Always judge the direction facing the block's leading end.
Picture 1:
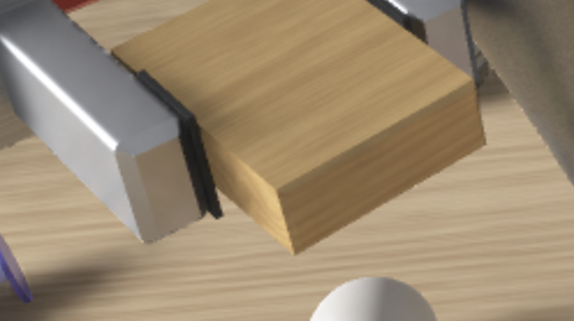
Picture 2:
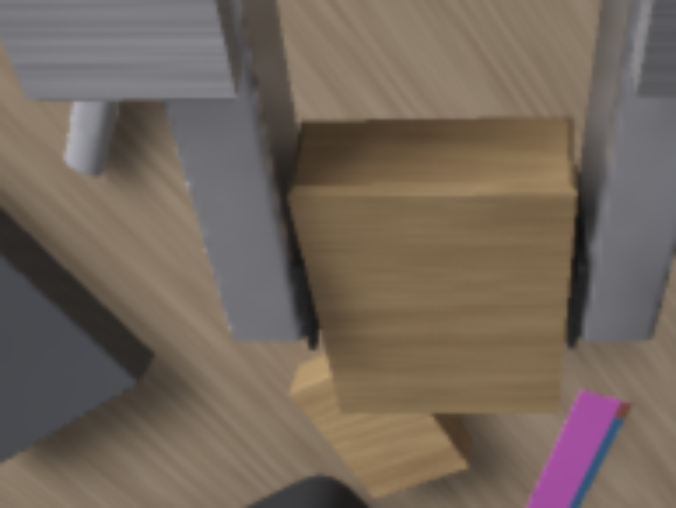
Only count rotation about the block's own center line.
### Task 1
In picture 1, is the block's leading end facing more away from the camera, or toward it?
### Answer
Toward
